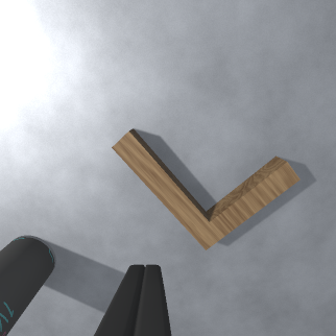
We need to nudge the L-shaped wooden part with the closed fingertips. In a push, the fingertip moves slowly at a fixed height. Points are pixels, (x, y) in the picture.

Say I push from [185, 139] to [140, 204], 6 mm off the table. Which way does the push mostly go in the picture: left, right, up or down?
down

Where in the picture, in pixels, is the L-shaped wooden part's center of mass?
[201, 193]

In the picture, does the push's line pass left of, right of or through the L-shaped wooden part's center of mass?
Left of it

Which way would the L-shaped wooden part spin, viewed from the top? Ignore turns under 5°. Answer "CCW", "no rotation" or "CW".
CCW
